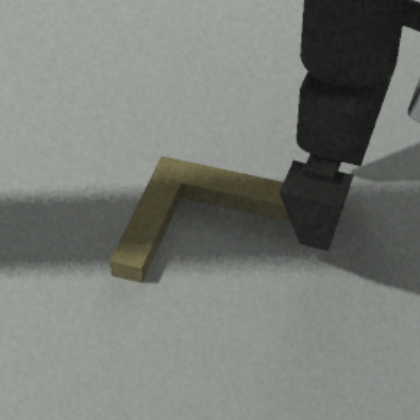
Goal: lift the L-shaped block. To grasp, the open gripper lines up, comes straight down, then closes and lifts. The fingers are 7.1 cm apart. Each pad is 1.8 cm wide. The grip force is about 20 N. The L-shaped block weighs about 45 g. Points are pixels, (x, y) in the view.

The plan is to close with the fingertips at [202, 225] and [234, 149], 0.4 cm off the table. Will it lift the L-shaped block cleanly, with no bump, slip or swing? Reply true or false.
true
